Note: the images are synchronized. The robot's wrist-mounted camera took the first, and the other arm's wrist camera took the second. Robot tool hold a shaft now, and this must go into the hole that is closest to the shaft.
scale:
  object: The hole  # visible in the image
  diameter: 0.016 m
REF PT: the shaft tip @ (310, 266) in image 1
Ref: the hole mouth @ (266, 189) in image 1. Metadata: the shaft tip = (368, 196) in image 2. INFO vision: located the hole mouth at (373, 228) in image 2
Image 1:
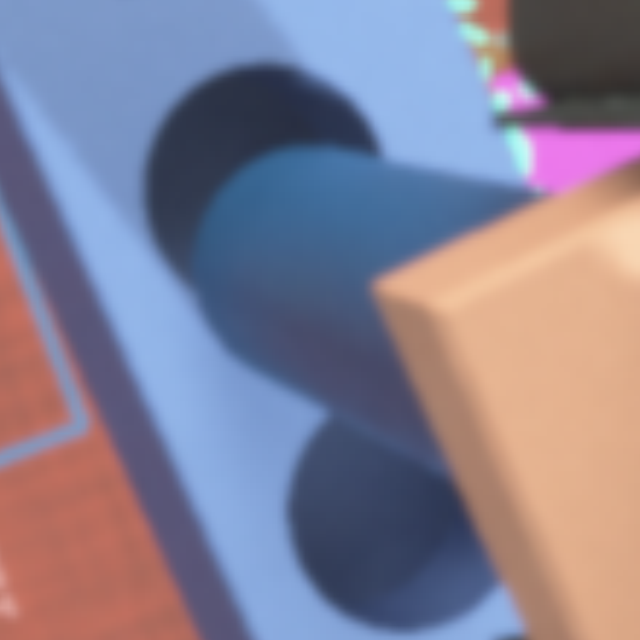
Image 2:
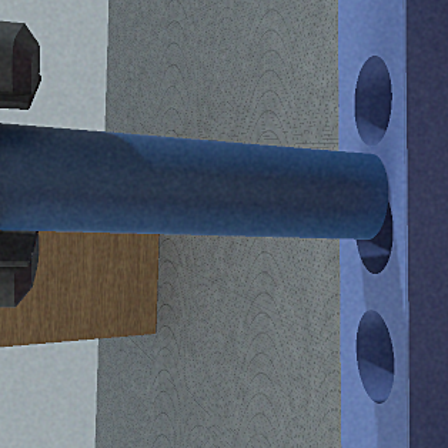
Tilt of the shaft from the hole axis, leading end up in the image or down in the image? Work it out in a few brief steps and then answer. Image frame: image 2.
Leading end at (368, 196)
50 mm back along its center line: (60, 179)
If it were straight, that would be at (59, 200)
The difference has a component of 20.2 px up in the image
At about 6.81 px/mm, that's 20.2 / 6.81 = 3.0 mm
Its tail end leans asin(3.0 / 50) = 3° that way, so its leading end points down in the image
=> Down
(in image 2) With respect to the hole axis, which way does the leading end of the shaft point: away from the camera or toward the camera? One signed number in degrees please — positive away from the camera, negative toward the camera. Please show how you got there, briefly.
If it were straight, the shaft would be seen about 66° from end-on
It's seen about 64° from end-on
Its tail end leans 66 - 64 = 2° toward the camera, so its leading end points away from the camera
=> +2
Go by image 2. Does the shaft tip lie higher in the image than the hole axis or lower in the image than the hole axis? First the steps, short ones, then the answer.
Leading end at (368, 196), hole at (373, 228)
Gap along the axis ≈ 0.7 mm
Pushed straight in, it lands at (371, 196)
Its miss has a component of 31.8 px up in the image
Scale that way ≈ 5.7 px/mm
Offset = 31.8 / 5.7 = 5.6 mm
=> Higher
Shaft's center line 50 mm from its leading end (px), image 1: (568, 358)
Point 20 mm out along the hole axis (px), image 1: (347, 186)
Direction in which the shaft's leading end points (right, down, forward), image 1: [-0.23, -0.07, 0.97]
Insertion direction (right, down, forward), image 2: [0.91, 0.00, 0.41]
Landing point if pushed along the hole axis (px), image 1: (308, 266)
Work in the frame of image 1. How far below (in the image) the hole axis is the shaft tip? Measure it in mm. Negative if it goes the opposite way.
+4.9
